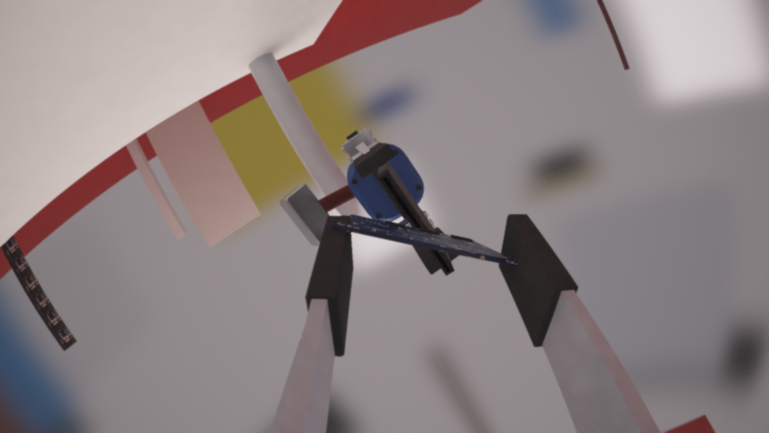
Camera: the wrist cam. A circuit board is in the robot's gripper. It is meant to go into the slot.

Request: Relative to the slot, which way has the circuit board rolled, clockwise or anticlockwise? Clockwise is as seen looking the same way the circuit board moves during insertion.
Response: anticlockwise
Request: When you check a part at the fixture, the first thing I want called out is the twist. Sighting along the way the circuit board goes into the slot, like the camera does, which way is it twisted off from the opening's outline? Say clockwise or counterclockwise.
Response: counterclockwise
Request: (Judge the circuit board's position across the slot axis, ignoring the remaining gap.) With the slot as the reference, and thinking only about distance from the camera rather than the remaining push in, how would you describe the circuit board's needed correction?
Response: Further from the camera
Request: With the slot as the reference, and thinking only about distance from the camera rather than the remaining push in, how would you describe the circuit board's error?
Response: Closer to the camera than the target
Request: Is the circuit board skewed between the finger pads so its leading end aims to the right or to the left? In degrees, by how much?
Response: right, 1°
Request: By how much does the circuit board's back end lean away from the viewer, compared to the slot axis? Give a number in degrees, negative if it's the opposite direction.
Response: -15
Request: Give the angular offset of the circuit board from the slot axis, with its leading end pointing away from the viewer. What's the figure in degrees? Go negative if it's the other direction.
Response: 15
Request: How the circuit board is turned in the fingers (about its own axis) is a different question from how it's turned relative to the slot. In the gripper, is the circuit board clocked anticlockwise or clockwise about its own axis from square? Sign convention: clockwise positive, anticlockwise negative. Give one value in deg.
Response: 13
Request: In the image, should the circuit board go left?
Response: No
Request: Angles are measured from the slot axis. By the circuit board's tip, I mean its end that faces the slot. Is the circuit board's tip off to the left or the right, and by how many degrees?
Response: The left, 3°
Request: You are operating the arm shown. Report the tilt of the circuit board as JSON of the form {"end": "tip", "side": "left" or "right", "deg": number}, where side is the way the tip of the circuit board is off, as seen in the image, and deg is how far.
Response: {"end": "tip", "side": "left", "deg": 3}
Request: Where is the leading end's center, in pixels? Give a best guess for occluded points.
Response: [412, 229]
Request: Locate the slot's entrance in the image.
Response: [418, 227]
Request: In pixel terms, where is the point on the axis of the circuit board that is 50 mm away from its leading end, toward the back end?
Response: [424, 242]
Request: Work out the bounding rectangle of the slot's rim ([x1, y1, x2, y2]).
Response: [382, 177, 450, 272]
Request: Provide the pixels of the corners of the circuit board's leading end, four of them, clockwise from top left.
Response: [354, 214], [470, 239], [470, 243], [353, 218]
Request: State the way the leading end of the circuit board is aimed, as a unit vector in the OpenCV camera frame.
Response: [0.01, -0.04, 1.00]
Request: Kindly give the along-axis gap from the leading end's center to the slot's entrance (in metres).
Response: 0.0044 m
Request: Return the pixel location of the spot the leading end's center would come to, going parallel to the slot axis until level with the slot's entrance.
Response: [412, 225]
